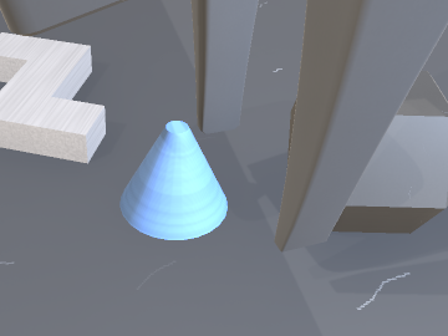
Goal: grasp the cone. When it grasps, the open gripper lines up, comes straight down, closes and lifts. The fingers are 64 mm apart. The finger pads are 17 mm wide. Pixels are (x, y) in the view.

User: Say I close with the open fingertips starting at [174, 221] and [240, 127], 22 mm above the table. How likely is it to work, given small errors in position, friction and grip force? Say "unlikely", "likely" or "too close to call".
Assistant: unlikely
